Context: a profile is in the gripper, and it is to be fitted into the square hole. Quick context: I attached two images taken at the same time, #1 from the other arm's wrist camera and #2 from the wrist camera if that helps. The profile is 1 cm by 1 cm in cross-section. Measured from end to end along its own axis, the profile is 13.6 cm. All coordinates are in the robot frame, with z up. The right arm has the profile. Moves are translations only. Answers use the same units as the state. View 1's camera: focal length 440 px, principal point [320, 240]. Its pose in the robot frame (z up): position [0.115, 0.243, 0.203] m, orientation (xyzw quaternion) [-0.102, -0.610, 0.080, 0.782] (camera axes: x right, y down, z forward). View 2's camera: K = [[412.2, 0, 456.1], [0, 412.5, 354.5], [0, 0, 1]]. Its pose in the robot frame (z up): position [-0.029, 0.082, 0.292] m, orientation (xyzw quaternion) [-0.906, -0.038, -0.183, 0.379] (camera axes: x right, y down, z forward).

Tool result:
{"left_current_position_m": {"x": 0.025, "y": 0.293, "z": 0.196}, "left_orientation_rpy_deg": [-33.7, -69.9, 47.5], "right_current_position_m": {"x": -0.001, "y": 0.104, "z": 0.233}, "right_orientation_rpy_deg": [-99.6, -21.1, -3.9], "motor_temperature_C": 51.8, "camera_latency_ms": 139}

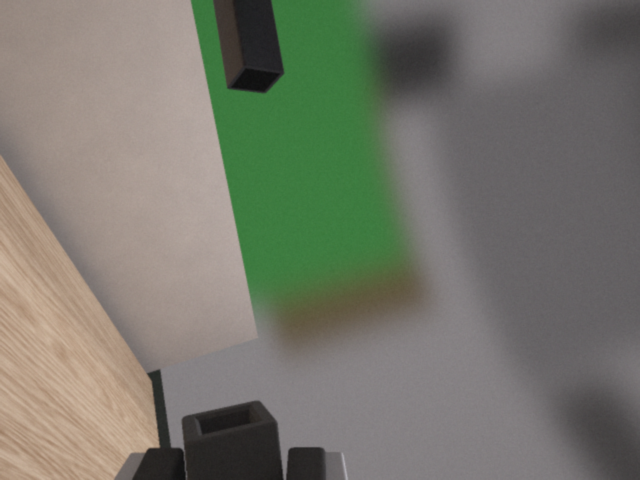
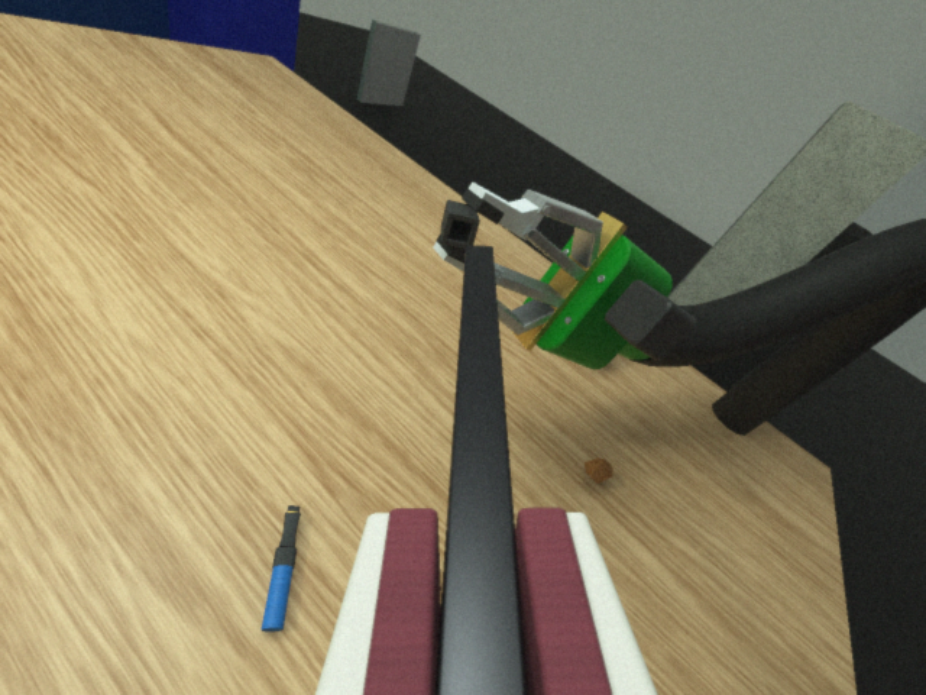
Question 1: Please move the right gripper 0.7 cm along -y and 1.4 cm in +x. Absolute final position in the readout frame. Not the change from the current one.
{"x": 0.013, "y": 0.097, "z": 0.233}
